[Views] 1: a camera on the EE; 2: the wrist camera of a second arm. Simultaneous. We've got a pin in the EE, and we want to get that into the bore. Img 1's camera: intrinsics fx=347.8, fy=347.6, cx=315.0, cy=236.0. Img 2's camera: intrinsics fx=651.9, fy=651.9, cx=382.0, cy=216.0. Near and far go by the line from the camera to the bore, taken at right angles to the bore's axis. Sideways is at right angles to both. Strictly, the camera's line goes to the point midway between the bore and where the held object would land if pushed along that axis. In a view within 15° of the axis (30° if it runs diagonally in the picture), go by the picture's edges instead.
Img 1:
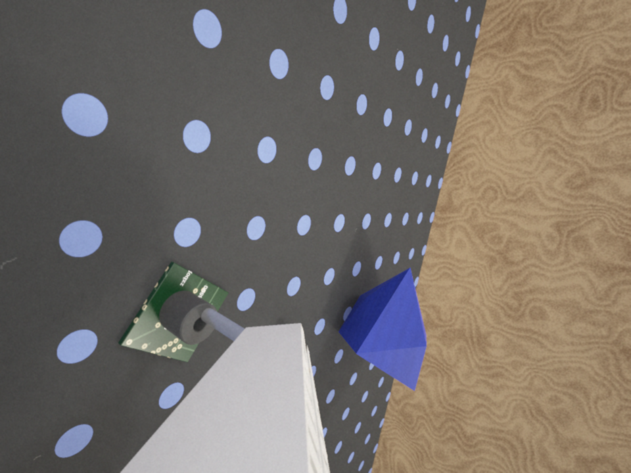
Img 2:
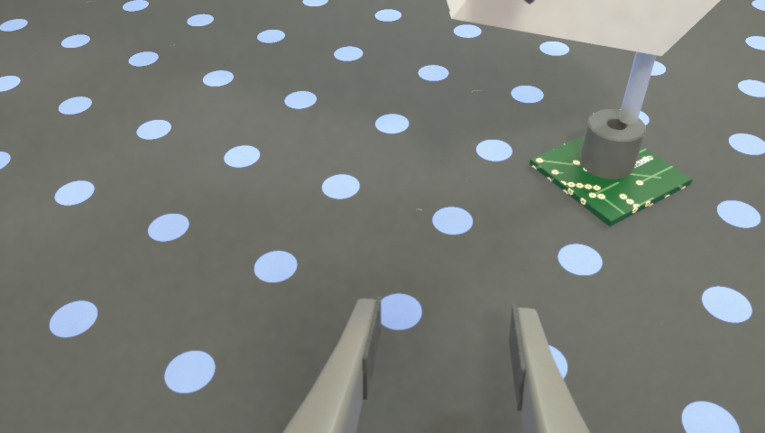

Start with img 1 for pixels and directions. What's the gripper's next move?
Move the pin 3.6 mm toward the bottom of the picture. Then push it straight in.
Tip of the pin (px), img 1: (207, 314)
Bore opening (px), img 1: (200, 324)
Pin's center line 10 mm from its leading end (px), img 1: (226, 327)
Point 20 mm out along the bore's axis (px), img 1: (241, 351)
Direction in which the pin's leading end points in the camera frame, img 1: [-0.78, -0.26, 0.56]
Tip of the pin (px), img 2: (628, 119)
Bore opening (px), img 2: (617, 123)
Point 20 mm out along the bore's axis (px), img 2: (636, 52)
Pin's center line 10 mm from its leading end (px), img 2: (637, 84)
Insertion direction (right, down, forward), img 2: [0.02, 0.73, 0.68]
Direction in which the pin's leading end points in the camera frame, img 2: [0.02, 0.73, 0.68]
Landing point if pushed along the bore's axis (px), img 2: (627, 119)
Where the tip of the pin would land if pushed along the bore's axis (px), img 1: (206, 314)

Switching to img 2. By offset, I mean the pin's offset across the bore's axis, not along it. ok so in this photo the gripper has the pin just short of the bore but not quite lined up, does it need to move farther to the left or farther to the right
farther to the left

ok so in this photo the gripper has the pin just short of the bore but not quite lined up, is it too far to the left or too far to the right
too far to the right
